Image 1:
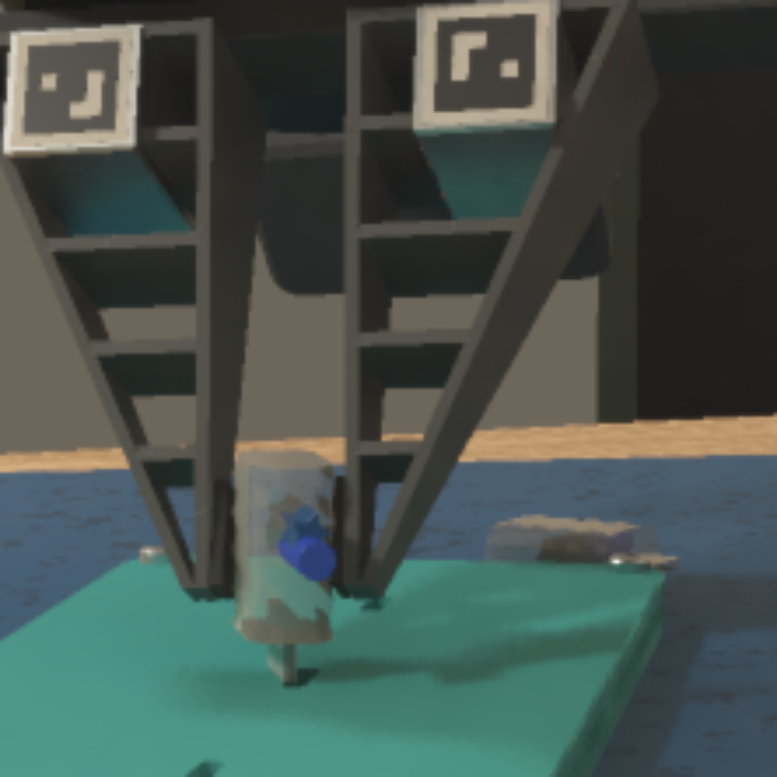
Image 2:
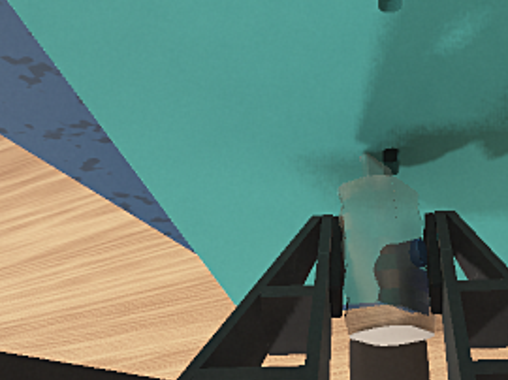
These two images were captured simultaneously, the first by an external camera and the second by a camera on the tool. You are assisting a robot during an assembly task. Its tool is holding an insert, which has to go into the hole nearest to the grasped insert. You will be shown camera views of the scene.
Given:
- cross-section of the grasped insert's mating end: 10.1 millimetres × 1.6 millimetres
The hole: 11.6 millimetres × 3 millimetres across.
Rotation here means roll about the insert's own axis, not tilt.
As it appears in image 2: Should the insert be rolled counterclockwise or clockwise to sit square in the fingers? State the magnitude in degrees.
Clockwise, 25.8°
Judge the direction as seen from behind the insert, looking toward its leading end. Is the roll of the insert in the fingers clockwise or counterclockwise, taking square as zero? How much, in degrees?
Counterclockwise, 25.8°
